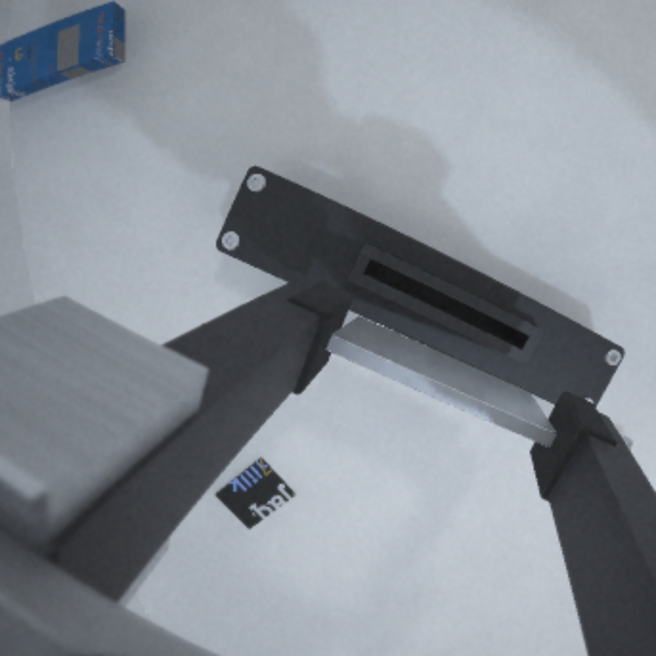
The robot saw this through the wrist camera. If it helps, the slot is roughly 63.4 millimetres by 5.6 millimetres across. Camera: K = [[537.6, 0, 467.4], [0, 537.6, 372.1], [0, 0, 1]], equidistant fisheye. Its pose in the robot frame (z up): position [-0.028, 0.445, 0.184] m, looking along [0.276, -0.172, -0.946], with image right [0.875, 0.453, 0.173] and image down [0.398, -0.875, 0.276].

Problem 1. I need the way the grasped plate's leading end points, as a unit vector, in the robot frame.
[0.15, -0.01, -0.99]

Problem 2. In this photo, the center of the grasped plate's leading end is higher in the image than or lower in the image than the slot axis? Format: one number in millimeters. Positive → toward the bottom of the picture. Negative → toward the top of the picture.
15.4

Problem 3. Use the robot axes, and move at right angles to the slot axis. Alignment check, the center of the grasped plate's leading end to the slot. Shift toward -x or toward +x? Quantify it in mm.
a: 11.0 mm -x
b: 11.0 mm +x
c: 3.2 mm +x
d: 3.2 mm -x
d

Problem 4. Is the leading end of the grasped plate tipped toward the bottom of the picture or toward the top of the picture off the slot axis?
Down

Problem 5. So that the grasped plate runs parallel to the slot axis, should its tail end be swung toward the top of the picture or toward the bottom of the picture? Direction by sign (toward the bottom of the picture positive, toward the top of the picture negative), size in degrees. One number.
4

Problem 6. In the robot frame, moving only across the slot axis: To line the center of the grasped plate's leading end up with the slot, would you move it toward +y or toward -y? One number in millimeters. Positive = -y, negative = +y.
-15.7

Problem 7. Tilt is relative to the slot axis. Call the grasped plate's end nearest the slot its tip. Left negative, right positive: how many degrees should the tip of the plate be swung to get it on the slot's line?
-7°

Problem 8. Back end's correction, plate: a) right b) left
a

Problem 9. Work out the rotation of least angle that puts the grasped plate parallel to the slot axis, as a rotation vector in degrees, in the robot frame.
[1, 9, 0]

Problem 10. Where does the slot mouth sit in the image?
[449, 305]

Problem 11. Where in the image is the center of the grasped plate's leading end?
[443, 360]

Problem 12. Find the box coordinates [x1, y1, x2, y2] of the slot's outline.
[363, 259, 529, 349]

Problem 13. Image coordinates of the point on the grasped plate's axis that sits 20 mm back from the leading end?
[443, 372]

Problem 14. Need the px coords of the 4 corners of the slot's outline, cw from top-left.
[370, 259], [529, 336], [522, 349], [363, 273]

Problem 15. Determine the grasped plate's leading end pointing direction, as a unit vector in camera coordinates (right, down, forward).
[-0.05, -0.20, 0.98]

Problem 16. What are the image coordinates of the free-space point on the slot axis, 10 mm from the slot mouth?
[453, 310]

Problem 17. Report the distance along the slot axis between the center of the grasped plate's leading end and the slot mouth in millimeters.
Can't tell exactly from nearly end-on: about 0 to 20 mm. A side view would help.

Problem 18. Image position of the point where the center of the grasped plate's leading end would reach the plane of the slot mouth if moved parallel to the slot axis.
[437, 348]

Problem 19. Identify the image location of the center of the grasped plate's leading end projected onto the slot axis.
[456, 313]
